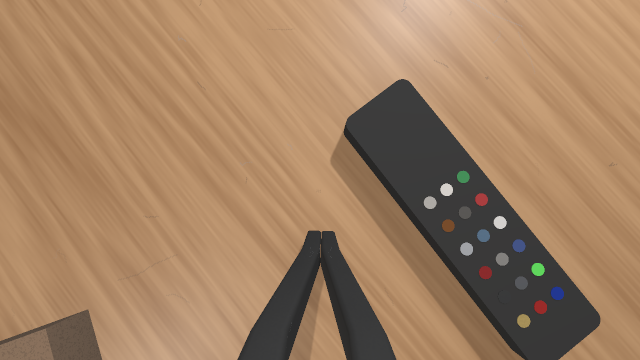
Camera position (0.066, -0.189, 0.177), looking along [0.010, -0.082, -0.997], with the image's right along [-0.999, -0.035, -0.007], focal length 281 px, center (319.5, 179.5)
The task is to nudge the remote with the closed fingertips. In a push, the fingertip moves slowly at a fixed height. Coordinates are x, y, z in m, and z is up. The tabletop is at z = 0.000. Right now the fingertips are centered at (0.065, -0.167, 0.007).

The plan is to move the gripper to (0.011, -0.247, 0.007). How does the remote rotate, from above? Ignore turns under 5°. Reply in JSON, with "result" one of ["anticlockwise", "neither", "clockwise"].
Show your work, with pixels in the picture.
The push goes from (321, 240) to (412, 111).
In the picture, it goes mostly up.
The center of mass is at (461, 217).
The push's line passes left of the center of mass.
Pushing up, left of the center of mass, turns it clockwise.
Answer: {"result": "clockwise"}

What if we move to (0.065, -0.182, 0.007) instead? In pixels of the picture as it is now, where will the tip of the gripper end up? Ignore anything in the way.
(321, 213)

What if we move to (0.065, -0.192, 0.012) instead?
(322, 196)

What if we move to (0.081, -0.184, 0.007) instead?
(295, 210)

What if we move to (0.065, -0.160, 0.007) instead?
(320, 251)
